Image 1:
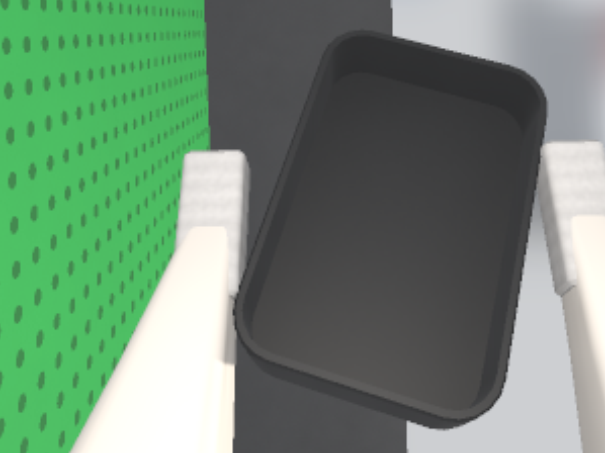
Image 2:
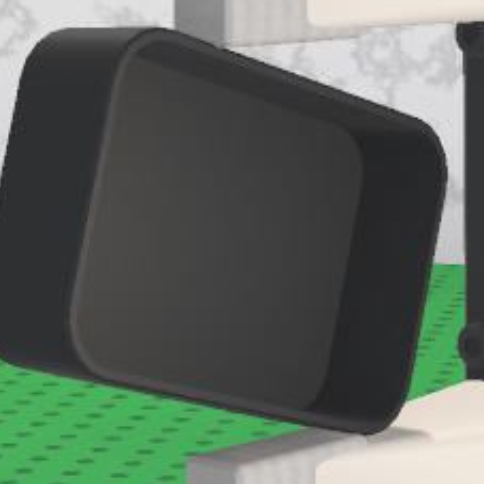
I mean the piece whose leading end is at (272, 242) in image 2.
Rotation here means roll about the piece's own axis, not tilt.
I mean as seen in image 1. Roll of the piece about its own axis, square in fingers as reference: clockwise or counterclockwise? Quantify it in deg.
Clockwise, 17.8 degrees
